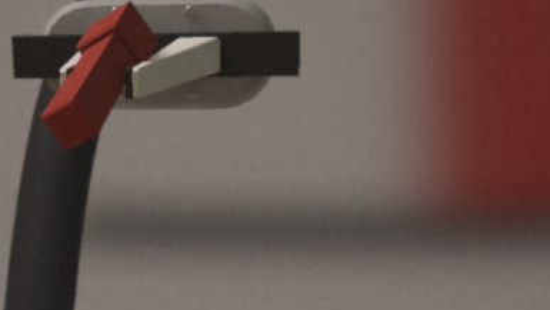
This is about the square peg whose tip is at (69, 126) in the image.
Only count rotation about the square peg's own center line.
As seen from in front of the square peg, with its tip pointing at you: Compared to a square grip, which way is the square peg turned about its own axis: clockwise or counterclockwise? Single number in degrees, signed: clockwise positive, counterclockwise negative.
-31.0
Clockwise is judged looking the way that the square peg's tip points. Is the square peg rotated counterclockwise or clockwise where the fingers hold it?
clockwise
